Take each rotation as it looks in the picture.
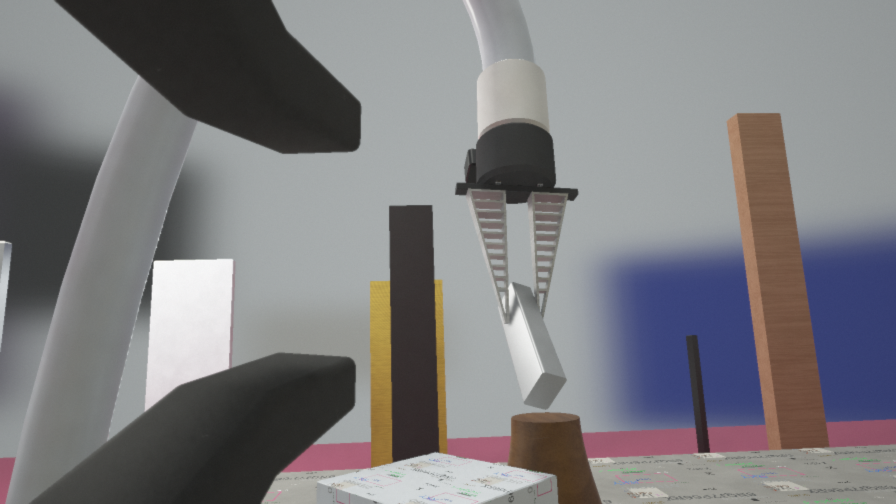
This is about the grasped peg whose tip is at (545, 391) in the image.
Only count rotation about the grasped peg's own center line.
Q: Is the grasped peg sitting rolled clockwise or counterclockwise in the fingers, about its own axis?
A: clockwise
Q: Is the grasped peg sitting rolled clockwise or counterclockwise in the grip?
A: clockwise
